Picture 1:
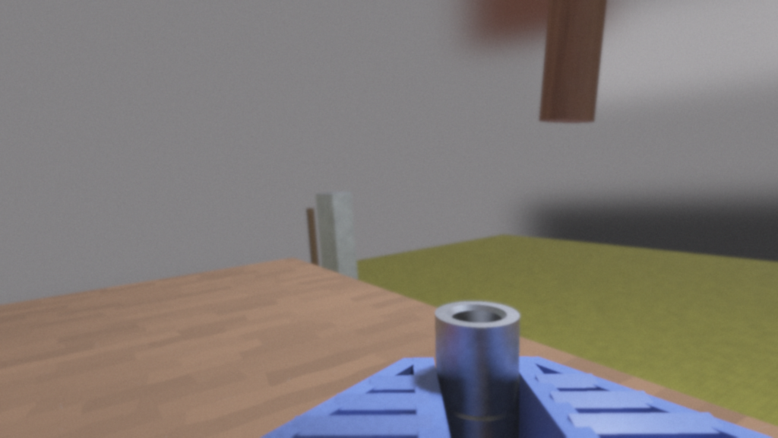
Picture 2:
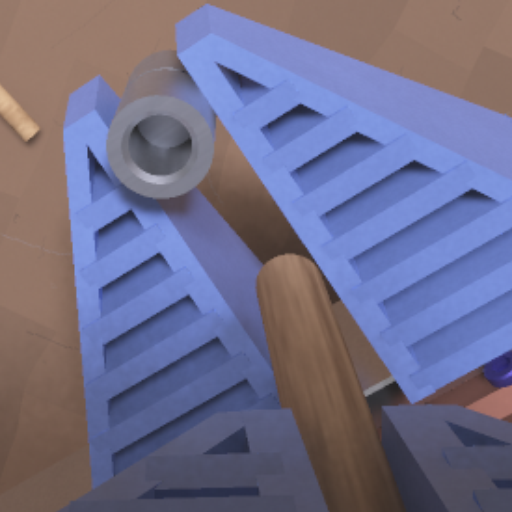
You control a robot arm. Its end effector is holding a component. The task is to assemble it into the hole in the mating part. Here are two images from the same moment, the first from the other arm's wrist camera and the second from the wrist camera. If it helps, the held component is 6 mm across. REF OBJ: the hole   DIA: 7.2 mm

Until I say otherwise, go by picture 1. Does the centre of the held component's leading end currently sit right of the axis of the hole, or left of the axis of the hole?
Right
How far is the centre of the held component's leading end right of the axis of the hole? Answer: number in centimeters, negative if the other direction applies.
1.09
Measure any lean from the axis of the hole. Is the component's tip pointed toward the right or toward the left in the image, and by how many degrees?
Toward the left, 4°
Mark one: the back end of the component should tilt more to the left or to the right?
left
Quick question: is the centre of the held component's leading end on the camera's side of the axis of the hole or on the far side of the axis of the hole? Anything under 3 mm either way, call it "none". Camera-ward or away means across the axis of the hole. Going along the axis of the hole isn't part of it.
Camera's side
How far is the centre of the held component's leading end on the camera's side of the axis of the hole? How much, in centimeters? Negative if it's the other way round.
0.88
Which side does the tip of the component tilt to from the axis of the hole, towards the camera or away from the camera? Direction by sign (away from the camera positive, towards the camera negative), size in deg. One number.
1
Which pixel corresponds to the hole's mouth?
(476, 313)
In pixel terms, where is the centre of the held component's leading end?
(566, 121)
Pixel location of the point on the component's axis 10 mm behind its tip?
(574, 29)
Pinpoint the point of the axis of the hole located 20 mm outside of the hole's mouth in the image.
(475, 174)
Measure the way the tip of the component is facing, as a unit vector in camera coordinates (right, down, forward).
[-0.04, 0.99, 0.15]
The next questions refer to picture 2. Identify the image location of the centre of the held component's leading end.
(289, 285)
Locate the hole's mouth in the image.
(159, 147)
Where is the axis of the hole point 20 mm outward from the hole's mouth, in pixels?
(145, 210)
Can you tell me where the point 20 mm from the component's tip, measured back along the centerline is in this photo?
(322, 402)
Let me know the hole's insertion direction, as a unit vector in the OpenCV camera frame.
[0.11, -0.25, 0.96]
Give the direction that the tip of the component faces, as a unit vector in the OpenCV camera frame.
[0.03, -0.25, 0.97]
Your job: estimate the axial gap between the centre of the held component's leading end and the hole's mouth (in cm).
2.60
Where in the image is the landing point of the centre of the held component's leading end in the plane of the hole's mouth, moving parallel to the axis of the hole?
(279, 187)
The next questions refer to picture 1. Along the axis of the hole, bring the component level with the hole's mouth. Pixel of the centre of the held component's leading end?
(562, 340)
